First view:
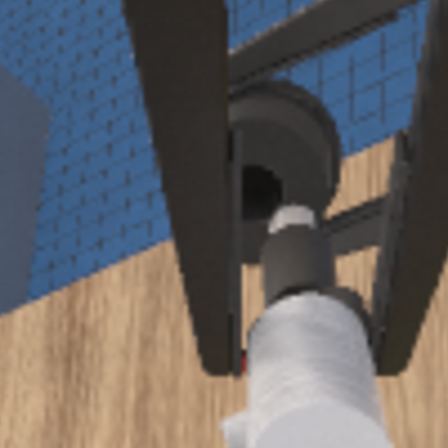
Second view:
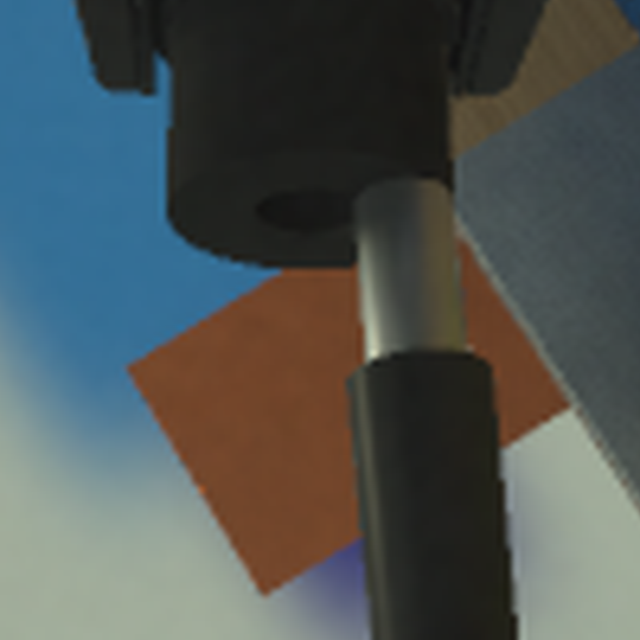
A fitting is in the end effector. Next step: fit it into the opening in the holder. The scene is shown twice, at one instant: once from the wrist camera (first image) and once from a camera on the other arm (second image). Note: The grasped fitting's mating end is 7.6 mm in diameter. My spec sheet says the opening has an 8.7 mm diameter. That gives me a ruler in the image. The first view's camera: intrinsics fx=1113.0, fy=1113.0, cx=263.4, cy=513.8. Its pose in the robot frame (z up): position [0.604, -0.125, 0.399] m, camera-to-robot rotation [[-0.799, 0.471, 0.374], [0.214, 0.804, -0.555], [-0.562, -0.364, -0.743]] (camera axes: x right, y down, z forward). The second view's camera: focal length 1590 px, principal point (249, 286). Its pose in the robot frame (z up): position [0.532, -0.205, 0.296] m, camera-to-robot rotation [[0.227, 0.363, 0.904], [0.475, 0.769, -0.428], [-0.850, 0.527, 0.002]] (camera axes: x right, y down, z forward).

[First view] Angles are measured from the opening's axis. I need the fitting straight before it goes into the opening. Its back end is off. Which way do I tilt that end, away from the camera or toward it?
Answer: Away from the camera.
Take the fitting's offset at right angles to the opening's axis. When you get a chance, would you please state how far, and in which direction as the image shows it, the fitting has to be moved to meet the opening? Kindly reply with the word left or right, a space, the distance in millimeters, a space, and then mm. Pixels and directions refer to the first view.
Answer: left 7.3 mm
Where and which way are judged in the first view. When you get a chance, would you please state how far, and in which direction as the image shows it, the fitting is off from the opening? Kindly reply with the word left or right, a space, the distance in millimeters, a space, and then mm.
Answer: right 7.3 mm
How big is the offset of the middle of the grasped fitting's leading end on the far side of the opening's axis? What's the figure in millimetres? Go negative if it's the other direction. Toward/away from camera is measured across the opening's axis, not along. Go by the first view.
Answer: 3.3
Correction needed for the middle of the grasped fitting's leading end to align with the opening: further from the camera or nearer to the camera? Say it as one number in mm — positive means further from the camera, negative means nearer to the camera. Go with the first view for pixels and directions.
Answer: -3.3
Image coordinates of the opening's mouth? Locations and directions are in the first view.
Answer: (254, 194)
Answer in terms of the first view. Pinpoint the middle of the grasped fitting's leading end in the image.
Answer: (293, 228)
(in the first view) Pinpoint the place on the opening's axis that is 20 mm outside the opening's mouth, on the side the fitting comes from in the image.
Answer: (241, 235)
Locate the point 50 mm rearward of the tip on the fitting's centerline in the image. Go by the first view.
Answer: (308, 356)
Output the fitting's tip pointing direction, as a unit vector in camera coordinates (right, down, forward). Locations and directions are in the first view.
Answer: [-0.01, -0.52, 0.85]
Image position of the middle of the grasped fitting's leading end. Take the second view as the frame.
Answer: (402, 201)
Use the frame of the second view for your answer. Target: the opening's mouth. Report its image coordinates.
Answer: (310, 215)
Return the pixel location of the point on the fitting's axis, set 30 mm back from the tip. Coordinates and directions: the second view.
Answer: (438, 576)
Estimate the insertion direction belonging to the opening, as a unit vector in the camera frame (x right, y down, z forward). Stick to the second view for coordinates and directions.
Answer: [0.00, -0.93, 0.37]
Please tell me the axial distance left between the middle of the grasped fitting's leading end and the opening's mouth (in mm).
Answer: 0.5 mm
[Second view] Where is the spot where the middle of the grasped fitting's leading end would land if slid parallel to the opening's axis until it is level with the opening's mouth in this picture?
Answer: (402, 195)
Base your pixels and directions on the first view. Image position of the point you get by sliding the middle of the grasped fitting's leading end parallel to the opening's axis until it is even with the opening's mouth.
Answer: (294, 227)
